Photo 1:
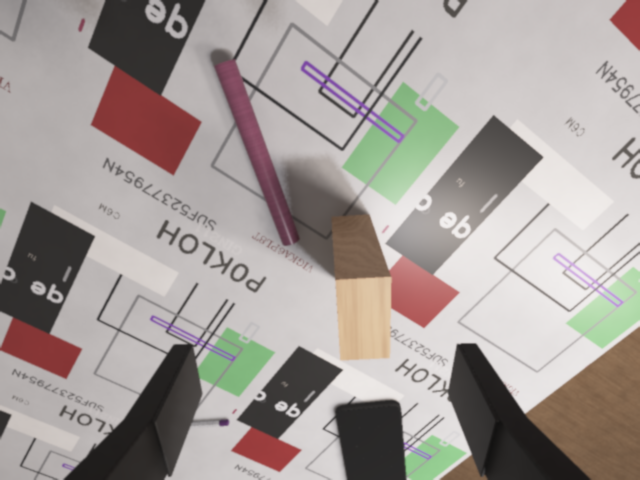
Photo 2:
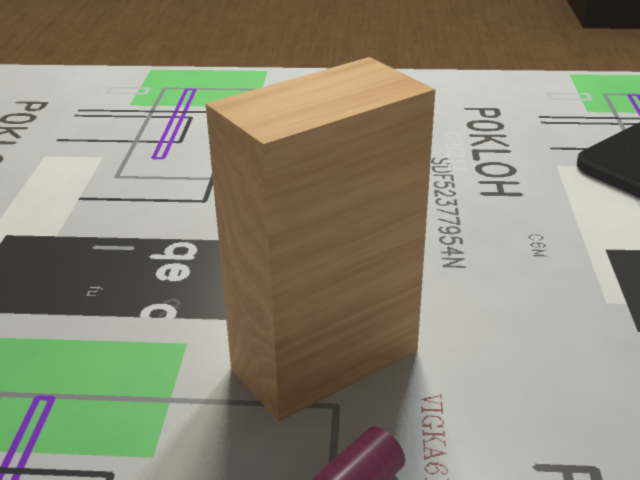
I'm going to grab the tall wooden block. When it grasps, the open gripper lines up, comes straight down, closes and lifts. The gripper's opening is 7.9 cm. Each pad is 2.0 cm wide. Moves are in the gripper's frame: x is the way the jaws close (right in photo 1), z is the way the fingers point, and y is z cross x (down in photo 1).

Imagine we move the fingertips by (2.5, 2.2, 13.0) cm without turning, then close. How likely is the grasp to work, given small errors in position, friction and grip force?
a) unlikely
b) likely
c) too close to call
b
